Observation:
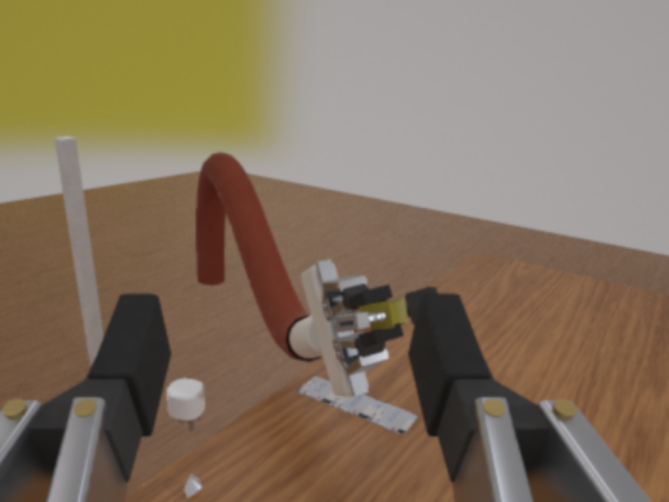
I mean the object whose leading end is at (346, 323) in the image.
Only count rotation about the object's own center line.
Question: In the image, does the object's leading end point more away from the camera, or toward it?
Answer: Toward
